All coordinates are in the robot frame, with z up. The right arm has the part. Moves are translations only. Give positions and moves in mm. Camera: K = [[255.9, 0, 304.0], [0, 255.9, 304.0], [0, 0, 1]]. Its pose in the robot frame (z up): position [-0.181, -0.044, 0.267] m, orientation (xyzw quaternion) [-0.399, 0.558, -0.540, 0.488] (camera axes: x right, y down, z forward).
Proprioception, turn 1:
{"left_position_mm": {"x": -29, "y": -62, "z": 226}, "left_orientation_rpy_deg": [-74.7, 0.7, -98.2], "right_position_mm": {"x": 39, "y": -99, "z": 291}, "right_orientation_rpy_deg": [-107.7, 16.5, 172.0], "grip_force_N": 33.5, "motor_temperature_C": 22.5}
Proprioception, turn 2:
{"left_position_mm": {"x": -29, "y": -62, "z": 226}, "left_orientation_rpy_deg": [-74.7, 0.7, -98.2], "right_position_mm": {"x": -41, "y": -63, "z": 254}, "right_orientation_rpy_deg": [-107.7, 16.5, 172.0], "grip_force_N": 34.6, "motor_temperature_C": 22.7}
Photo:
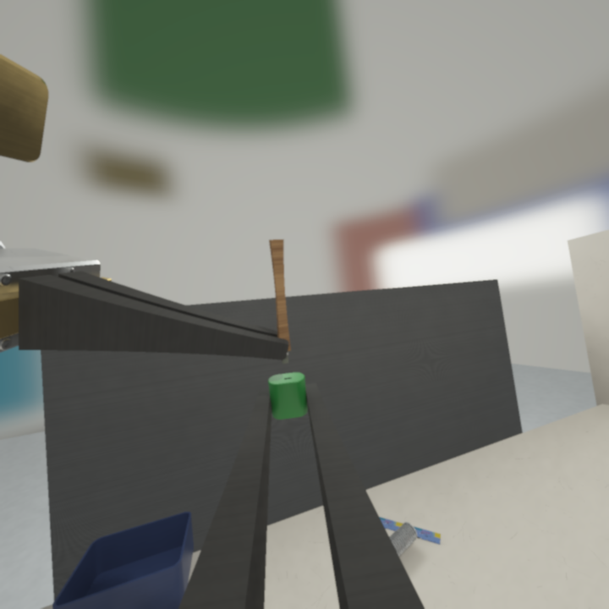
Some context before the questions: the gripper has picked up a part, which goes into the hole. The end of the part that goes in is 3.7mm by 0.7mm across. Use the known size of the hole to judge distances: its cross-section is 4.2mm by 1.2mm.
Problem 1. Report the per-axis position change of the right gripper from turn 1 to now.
{"x": -80, "y": 36, "z": -37}
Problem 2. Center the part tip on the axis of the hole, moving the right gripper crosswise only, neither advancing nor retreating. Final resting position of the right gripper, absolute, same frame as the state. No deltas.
{"x": -46, "y": -63, "z": 252}
